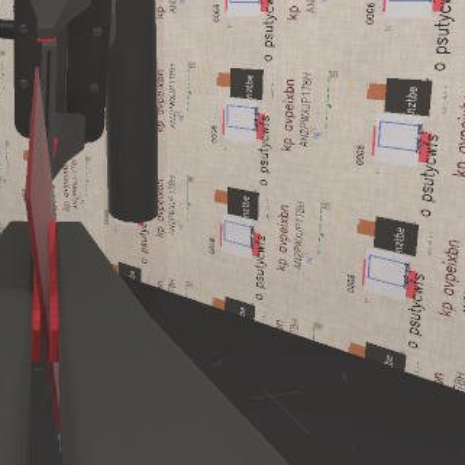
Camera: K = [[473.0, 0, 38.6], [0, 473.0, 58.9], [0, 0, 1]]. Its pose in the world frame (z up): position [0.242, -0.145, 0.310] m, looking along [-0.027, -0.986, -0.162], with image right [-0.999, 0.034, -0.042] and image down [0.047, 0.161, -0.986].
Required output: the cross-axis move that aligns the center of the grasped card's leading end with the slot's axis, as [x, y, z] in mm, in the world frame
[-0.7, -0.1, -1.9]

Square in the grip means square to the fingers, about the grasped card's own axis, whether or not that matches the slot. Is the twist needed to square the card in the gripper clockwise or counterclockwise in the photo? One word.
clockwise

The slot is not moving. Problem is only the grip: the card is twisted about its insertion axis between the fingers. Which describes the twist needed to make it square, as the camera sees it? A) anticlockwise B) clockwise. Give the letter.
B

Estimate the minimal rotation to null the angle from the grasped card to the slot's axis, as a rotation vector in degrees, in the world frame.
[0, 0, 0]

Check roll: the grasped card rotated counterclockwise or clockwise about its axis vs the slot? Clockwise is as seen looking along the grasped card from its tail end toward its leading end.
counterclockwise

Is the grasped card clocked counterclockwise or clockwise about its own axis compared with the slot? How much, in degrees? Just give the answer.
counterclockwise, 8 deg

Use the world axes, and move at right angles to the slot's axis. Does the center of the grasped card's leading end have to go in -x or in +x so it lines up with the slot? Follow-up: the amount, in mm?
-x, 1 mm

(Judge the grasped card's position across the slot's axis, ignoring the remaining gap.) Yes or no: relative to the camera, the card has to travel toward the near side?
No

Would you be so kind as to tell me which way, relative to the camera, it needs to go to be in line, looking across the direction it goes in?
Away from the camera
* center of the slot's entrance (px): (47, 115)
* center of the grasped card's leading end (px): (45, 141)
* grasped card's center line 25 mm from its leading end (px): (45, 174)
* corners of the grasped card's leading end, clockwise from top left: (35, 71), (38, 71), (55, 206), (52, 206)
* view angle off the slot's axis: 20 deg
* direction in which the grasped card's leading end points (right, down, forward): [0.01, -0.23, 0.97]
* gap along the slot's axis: 31 mm
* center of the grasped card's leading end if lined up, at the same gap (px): (48, 146)
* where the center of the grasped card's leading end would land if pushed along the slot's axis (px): (45, 111)
